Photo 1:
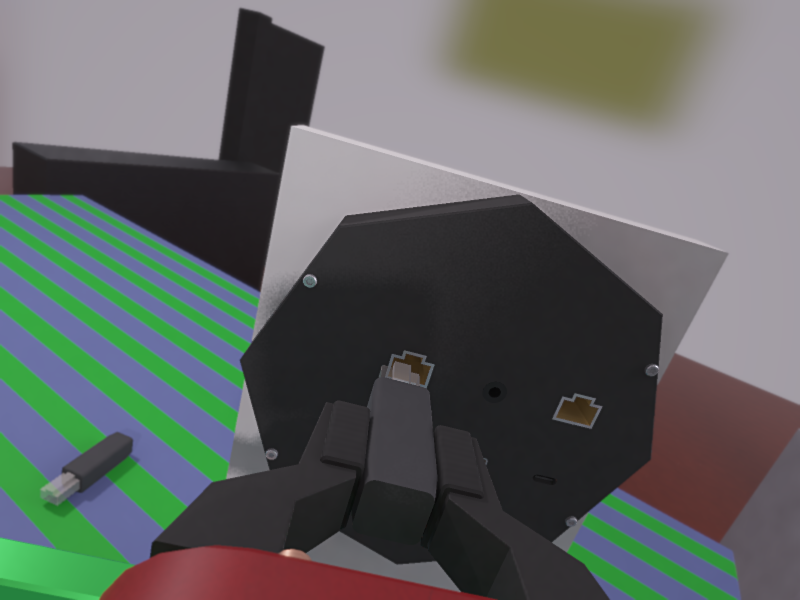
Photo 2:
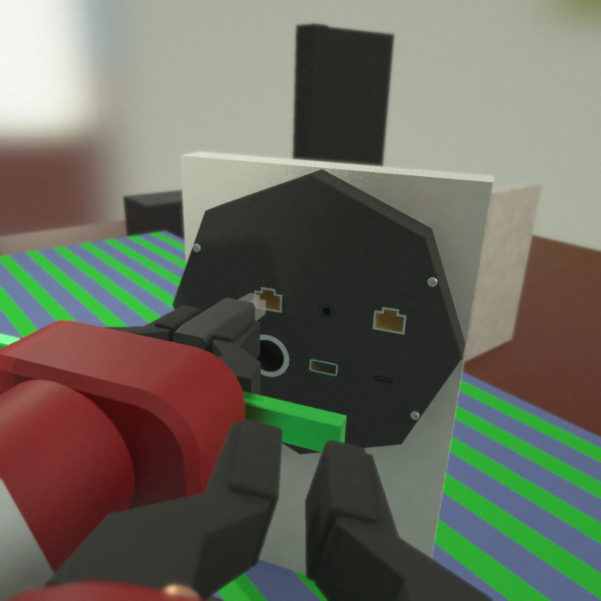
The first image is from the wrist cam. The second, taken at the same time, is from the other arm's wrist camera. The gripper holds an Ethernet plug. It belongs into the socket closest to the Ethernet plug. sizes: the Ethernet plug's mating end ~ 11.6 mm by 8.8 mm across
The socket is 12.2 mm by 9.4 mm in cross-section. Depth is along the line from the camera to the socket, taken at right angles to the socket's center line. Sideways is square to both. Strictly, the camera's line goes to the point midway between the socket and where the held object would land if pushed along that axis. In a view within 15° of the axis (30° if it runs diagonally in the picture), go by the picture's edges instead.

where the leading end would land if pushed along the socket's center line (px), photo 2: (260, 299)
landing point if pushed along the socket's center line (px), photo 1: (398, 367)

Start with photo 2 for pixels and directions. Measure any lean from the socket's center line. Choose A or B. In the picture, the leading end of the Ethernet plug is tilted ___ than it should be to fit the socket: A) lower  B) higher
A

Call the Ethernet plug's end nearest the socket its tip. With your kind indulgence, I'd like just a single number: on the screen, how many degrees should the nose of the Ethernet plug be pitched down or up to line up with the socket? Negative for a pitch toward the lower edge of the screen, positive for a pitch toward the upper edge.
+2°
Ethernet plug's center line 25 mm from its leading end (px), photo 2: (228, 323)
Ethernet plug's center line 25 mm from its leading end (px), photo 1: (396, 424)
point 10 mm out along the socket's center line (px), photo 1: (409, 387)
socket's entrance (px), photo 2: (268, 301)
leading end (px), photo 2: (254, 304)
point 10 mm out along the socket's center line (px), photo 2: (259, 309)
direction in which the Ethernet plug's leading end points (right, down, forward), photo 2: [0.36, -0.30, 0.88]

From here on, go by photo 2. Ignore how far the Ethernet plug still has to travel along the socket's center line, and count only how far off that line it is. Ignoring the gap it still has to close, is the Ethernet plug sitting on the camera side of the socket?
No

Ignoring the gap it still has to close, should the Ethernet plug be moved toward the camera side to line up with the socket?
Yes
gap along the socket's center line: 6.7 mm
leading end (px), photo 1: (397, 378)
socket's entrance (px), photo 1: (409, 371)

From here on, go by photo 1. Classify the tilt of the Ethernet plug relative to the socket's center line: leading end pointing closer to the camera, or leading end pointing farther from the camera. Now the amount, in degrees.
3° farther
